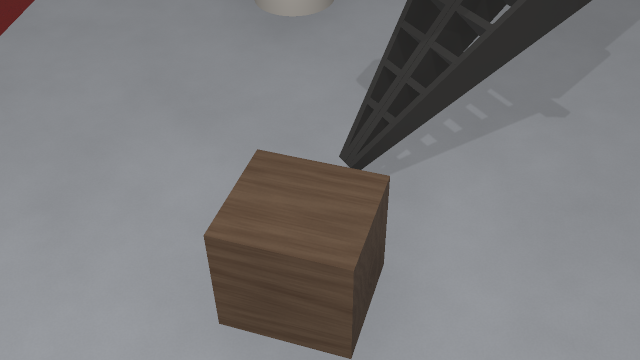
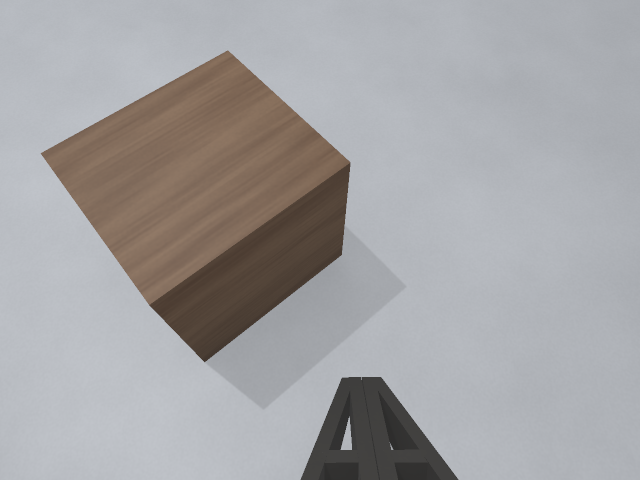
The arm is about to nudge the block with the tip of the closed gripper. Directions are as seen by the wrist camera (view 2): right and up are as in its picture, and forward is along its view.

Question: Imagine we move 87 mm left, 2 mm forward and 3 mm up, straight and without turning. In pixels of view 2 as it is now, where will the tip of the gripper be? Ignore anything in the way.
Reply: [5, 371]

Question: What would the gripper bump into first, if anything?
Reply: Nothing
